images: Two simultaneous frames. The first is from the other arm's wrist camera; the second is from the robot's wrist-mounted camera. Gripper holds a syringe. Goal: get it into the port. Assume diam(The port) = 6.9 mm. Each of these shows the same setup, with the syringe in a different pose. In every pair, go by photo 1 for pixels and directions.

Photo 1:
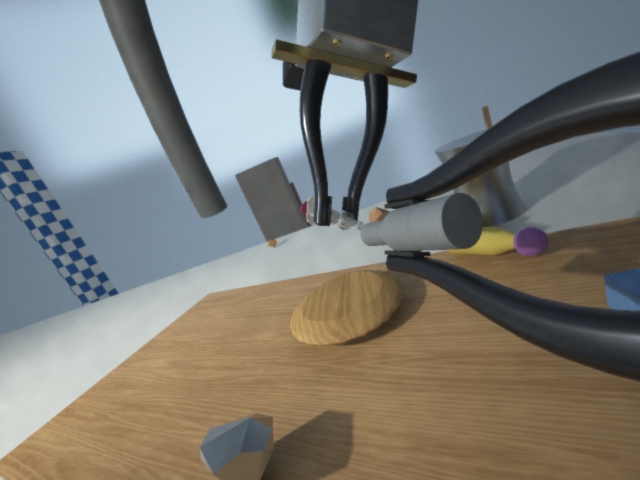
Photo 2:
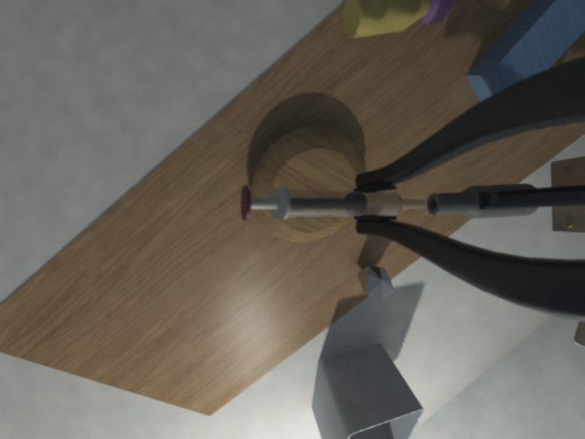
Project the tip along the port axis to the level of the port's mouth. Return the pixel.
(370, 223)
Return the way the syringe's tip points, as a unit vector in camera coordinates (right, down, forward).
[0.34, 0.20, -0.92]
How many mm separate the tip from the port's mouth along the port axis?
10.7 mm

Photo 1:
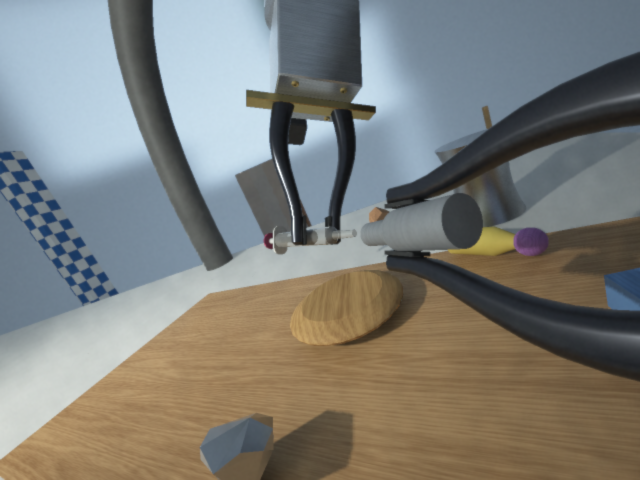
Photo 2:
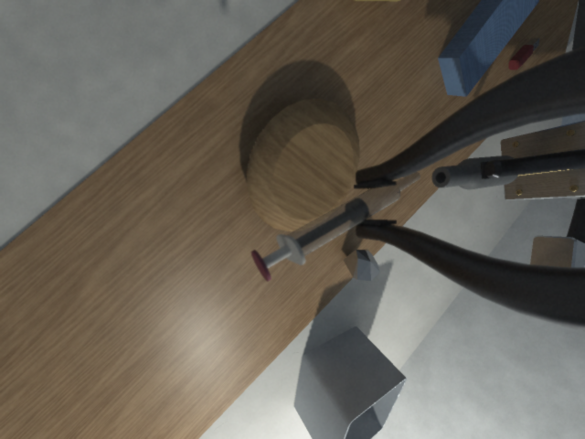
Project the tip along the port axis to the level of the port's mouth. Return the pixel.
(373, 229)
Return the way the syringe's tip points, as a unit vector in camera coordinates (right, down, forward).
[0.65, -0.05, -0.76]
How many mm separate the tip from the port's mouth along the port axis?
22.0 mm

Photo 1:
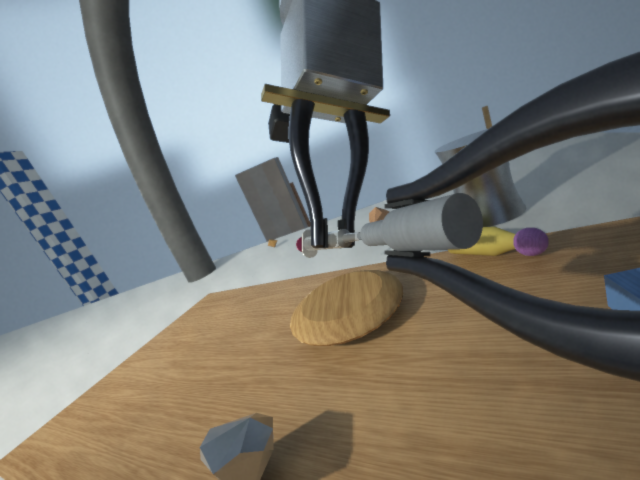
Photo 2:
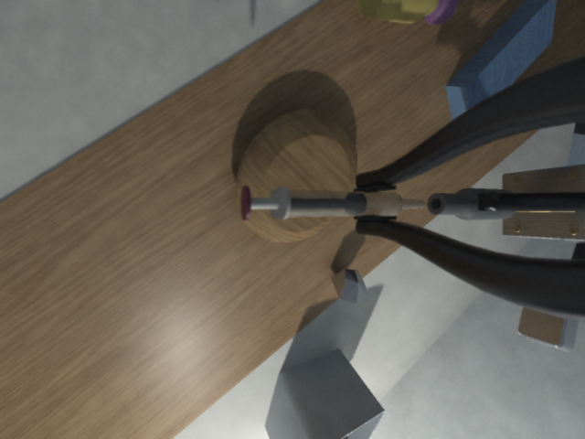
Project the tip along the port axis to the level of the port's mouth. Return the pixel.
(370, 234)
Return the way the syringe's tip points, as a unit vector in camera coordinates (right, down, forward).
[0.38, -0.07, -0.92]
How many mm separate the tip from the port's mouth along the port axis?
10.8 mm

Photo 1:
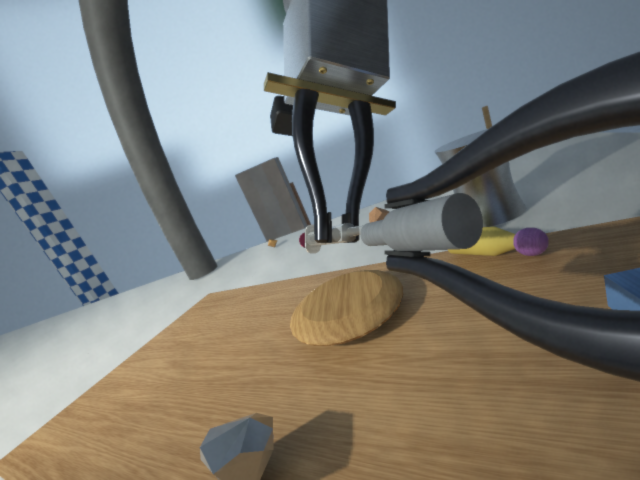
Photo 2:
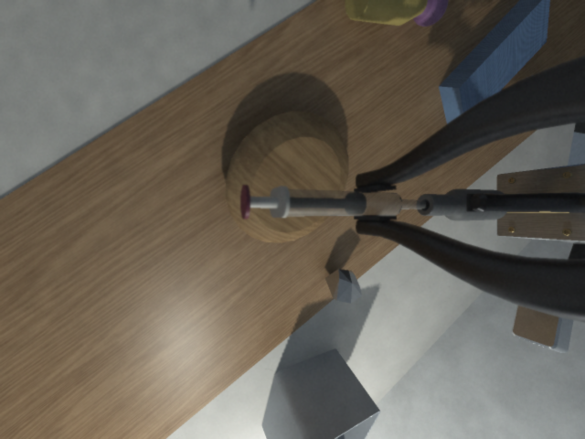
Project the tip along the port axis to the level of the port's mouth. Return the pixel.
(369, 228)
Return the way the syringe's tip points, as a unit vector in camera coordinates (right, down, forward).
[0.38, -0.07, -0.92]
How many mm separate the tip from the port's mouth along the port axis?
5.1 mm

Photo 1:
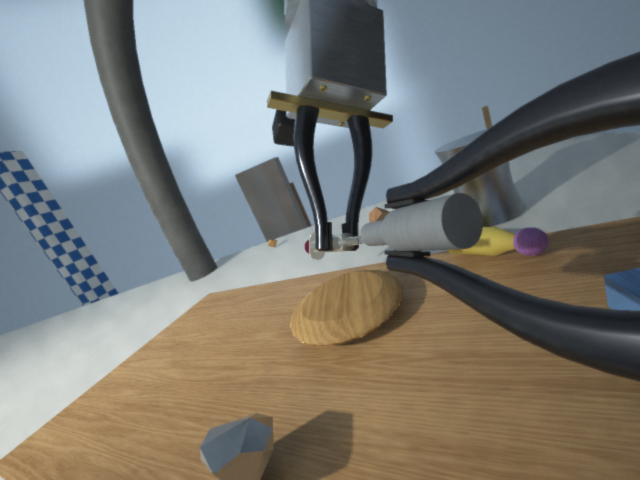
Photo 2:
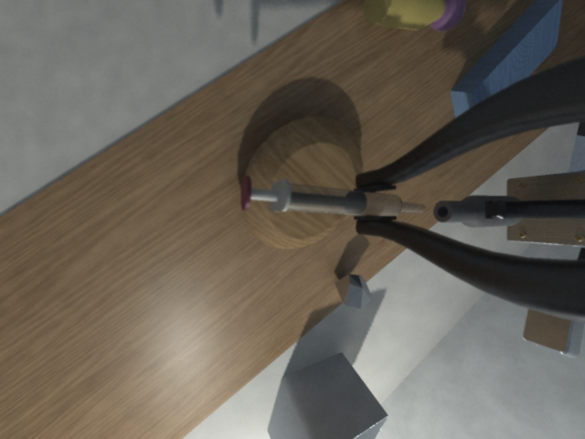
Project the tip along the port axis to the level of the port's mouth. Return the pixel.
(373, 238)
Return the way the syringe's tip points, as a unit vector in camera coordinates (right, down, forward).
[0.32, -0.07, -0.94]
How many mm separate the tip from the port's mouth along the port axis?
13.6 mm

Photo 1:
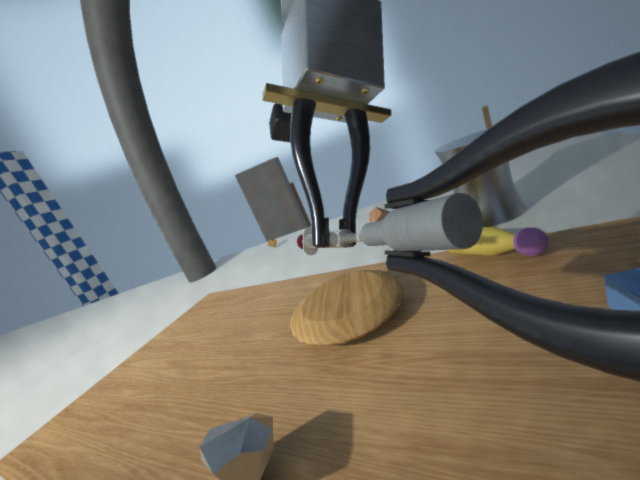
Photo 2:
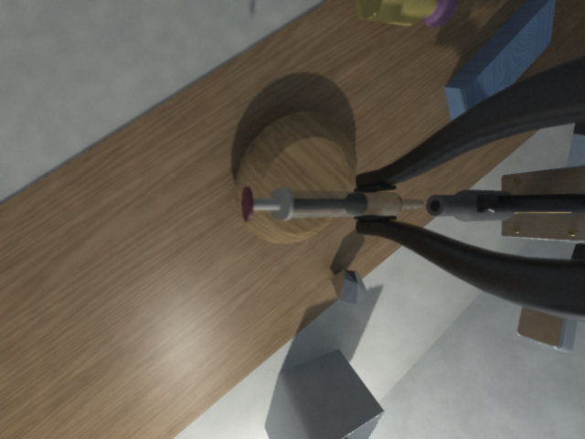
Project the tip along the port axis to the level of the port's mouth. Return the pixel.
(372, 235)
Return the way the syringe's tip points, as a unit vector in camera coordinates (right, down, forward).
[0.39, -0.03, -0.92]
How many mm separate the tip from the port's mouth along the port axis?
10.4 mm
